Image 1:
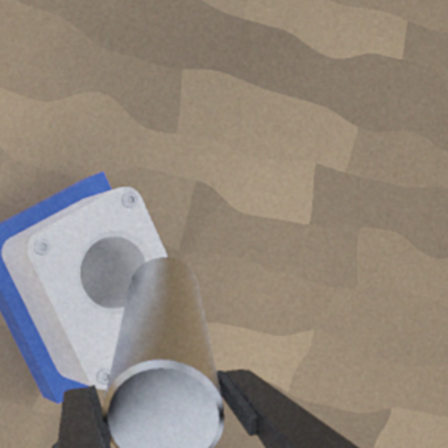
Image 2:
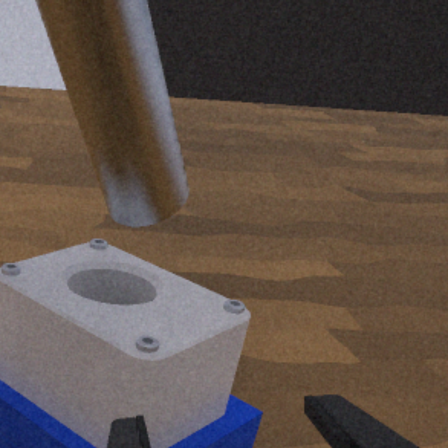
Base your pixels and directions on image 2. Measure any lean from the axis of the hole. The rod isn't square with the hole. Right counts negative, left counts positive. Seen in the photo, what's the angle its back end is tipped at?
20°

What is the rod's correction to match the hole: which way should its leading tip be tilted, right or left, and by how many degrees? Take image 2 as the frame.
Left, 20 degrees

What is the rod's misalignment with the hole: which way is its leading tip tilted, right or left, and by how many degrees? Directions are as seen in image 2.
Right, 20 degrees

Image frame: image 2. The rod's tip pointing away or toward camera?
away

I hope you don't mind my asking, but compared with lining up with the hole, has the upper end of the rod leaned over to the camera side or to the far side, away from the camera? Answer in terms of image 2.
Camera side

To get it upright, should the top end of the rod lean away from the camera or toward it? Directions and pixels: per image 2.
away

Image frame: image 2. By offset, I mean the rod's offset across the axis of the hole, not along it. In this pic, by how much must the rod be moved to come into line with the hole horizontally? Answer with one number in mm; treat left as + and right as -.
+6.6 mm

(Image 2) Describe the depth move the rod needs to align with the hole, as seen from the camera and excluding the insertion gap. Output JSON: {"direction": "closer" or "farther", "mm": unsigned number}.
{"direction": "farther", "mm": 3.7}

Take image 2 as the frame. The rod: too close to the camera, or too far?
Too close
